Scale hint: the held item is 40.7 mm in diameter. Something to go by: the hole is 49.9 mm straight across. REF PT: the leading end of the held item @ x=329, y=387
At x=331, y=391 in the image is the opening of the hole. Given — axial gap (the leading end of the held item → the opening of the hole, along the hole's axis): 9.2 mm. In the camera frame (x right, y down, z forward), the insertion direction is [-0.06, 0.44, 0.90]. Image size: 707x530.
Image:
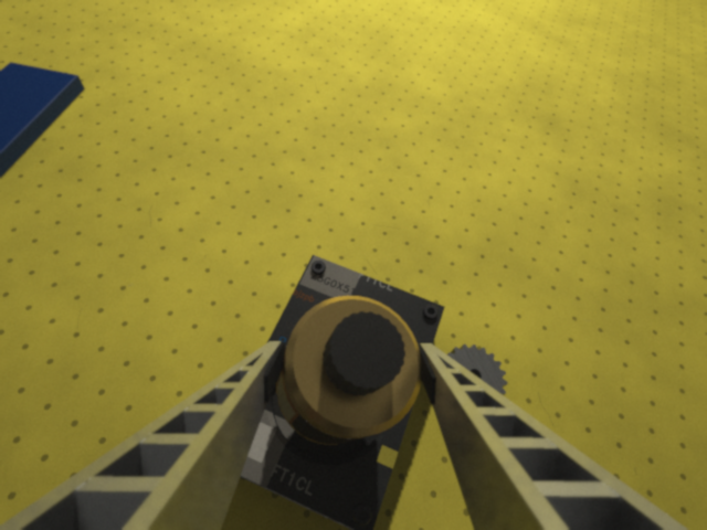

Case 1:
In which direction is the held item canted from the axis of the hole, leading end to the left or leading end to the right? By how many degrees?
9° left
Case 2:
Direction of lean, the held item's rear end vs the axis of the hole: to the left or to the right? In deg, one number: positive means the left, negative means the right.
-9
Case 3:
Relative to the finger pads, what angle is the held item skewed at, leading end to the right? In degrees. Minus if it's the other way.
-12
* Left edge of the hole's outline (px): x=270, y=391
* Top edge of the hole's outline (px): x=333, y=332
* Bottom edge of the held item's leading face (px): x=328, y=438
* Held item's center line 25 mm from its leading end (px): x=342, y=374
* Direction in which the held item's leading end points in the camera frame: [-0.22, 0.44, 0.87]
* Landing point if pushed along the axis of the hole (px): x=329, y=391
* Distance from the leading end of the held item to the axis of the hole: 0.9 mm
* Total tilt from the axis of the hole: 9°
